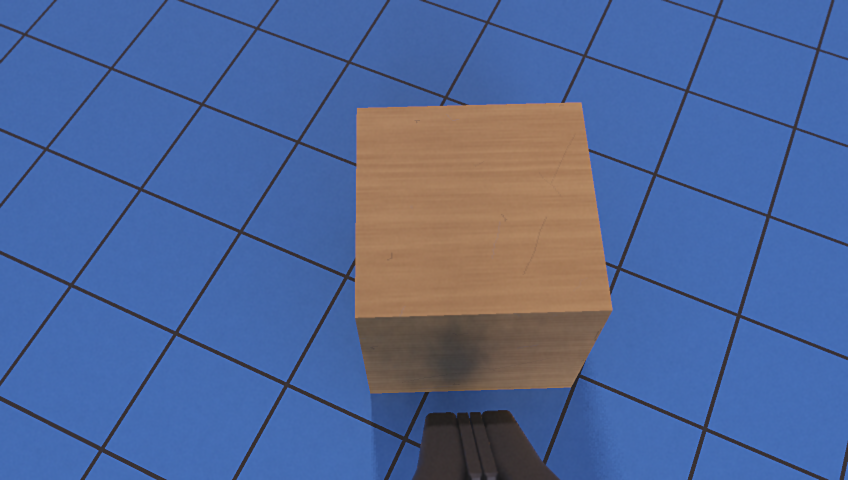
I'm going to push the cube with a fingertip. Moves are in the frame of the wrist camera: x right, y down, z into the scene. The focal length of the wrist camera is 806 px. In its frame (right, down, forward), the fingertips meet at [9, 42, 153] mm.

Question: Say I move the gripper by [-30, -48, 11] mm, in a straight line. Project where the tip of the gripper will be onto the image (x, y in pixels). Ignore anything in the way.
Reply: [320, 212]

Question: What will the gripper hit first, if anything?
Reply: The cube

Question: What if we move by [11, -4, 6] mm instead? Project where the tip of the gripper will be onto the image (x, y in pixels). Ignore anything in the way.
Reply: [524, 436]
